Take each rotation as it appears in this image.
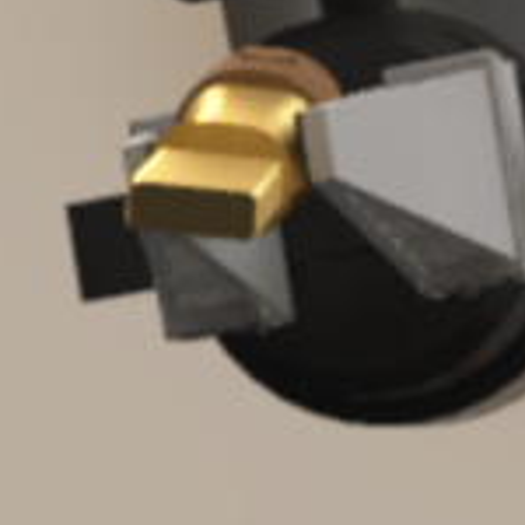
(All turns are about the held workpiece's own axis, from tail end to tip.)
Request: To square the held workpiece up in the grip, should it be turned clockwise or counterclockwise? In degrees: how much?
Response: 16.9° counterclockwise
